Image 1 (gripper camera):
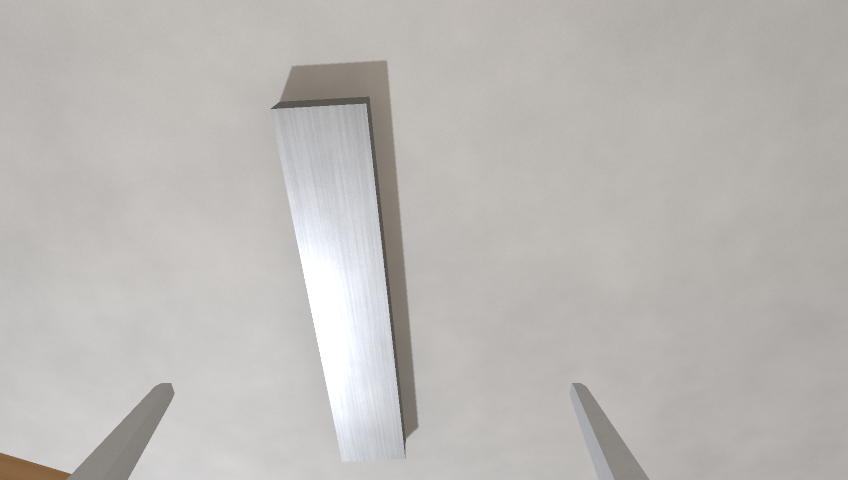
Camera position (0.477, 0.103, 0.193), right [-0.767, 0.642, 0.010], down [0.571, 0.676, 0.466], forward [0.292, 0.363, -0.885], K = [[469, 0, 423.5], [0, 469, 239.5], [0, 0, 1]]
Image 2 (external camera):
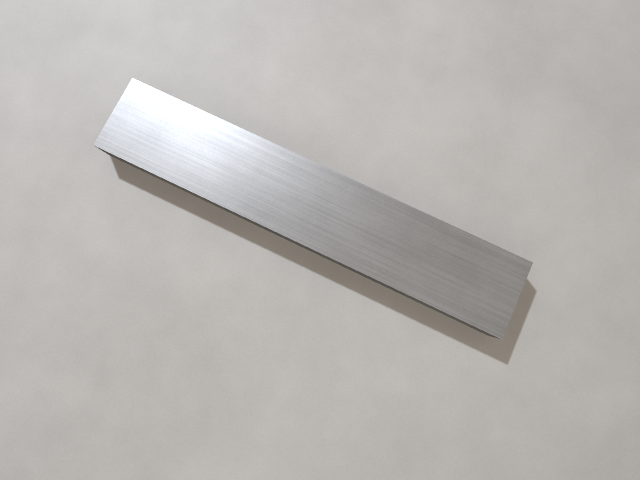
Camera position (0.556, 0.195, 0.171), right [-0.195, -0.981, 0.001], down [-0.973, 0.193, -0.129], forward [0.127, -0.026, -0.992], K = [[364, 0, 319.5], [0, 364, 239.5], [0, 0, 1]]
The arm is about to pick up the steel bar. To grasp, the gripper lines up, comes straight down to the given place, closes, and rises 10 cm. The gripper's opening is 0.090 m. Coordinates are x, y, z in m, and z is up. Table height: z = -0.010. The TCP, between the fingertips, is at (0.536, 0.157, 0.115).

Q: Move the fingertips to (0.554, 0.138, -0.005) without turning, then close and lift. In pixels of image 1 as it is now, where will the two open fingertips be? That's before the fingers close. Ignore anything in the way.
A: (235, 183) and (436, 185)

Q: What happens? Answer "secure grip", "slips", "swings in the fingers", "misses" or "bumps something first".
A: swings in the fingers

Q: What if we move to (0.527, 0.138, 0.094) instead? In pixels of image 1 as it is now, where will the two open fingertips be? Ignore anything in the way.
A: (166, 265) and (534, 266)

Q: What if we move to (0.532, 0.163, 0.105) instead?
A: (222, 365) and (585, 365)
